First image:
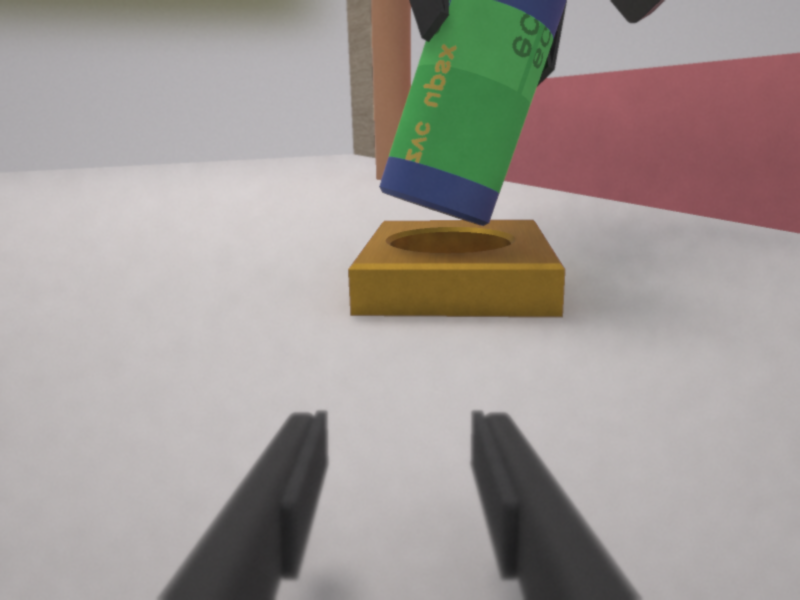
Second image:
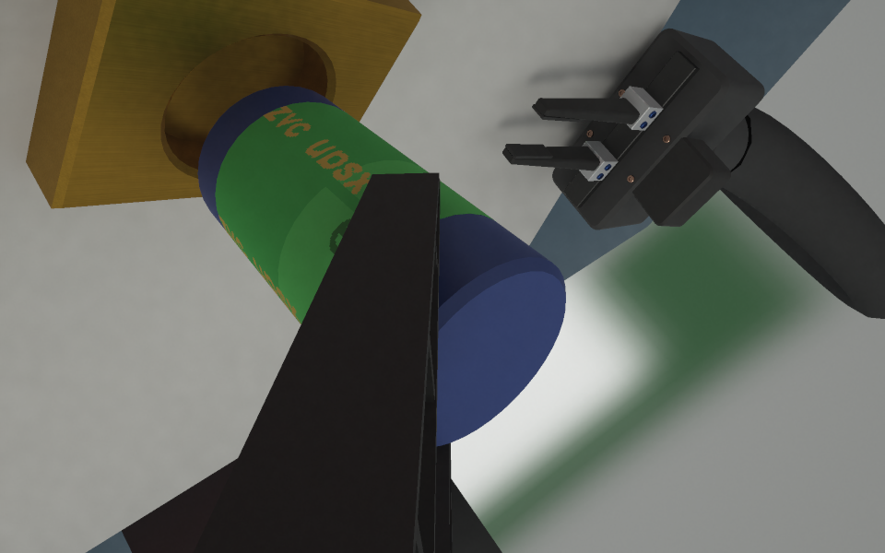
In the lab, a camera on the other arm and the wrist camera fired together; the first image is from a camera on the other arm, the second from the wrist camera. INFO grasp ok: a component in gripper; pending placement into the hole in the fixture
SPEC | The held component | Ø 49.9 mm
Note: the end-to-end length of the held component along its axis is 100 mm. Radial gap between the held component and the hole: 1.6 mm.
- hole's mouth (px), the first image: [450, 238]
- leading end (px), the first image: [432, 209]
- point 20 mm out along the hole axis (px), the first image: [449, 193]
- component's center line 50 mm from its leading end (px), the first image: [470, 95]
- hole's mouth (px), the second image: [255, 114]
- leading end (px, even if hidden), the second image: [277, 162]
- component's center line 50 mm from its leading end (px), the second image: [362, 243]
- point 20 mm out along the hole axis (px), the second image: [288, 160]
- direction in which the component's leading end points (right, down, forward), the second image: [-0.61, -0.53, 0.59]
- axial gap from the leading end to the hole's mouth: 13.6 mm
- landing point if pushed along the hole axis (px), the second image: [256, 132]
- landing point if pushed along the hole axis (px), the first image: [432, 240]

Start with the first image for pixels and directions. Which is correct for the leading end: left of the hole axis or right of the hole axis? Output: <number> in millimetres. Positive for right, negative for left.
-7.5

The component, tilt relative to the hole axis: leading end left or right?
left

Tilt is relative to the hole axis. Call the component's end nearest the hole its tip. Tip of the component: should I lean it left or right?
Right.

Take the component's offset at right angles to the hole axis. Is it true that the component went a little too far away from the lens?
No

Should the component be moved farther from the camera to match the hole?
Yes

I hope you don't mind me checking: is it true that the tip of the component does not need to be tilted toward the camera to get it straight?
Yes
